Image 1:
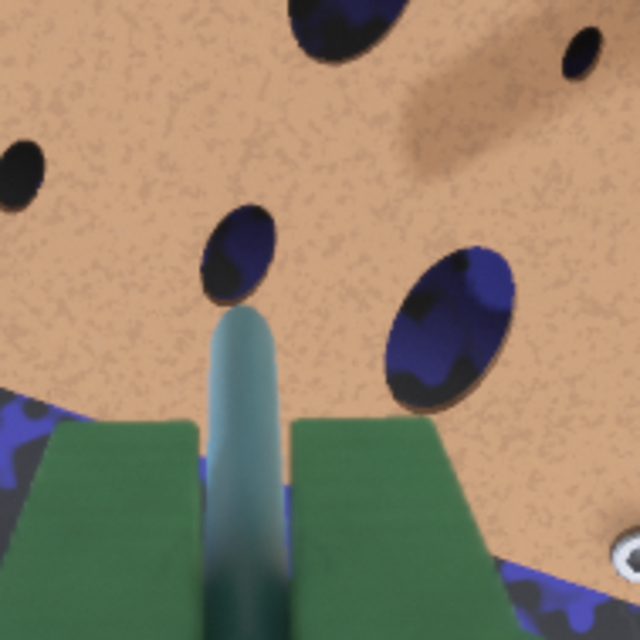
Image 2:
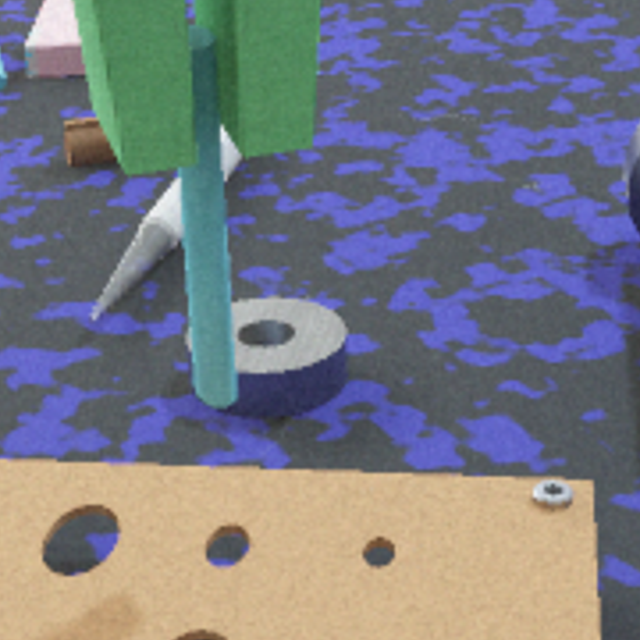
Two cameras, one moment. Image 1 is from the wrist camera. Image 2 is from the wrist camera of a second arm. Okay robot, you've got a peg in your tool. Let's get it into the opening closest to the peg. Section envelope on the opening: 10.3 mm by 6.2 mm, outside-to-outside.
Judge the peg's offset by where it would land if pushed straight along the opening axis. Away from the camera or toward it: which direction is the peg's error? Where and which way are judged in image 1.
Toward the camera.
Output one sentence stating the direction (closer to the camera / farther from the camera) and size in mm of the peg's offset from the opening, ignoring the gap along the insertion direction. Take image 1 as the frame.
The peg is 1.0 mm closer to the camera.
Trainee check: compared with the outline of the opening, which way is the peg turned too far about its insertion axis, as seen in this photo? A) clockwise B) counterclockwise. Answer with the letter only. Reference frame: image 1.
B
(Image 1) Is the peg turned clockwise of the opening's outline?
No.
